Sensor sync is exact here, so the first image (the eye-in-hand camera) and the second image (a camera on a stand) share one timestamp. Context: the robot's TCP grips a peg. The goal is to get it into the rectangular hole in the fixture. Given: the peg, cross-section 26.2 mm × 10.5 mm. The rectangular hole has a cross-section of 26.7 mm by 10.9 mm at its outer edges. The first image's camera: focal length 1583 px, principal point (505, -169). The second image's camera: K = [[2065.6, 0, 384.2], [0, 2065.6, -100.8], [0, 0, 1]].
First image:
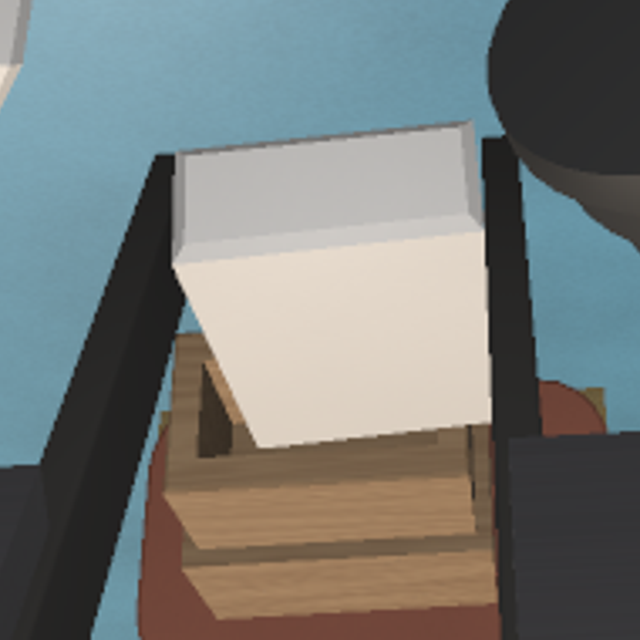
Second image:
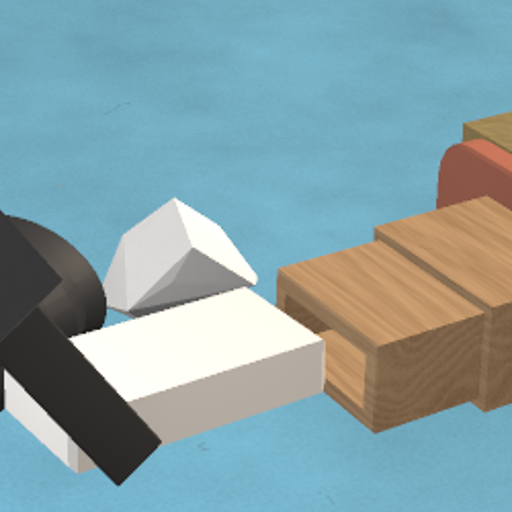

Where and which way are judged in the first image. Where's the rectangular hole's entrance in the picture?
(318, 401)
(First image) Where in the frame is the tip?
(377, 390)
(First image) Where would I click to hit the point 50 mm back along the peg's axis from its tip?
(328, 195)
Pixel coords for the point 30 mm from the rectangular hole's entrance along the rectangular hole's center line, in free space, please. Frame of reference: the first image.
(285, 301)
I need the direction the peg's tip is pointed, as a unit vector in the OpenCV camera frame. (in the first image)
[0.02, 0.62, 0.79]
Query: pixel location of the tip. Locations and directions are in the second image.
(288, 336)
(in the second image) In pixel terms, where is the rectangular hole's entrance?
(323, 349)
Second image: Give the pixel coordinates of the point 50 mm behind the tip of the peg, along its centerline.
(46, 412)
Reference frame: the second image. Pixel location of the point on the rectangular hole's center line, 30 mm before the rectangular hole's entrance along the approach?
(182, 393)
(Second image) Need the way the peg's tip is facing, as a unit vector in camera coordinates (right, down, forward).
[0.81, -0.14, 0.57]
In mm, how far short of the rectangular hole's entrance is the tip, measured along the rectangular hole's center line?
3.1 mm
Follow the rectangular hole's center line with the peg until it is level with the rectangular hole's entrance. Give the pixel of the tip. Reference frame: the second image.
(302, 332)
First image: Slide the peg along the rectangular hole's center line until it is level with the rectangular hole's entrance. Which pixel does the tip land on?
(380, 399)
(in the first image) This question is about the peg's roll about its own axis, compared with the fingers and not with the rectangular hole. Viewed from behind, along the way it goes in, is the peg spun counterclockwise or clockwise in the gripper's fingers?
counterclockwise
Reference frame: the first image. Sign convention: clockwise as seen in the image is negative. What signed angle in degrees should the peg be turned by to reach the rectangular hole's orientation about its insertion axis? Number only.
-3
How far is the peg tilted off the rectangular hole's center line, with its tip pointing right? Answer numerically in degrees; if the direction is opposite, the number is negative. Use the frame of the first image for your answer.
0
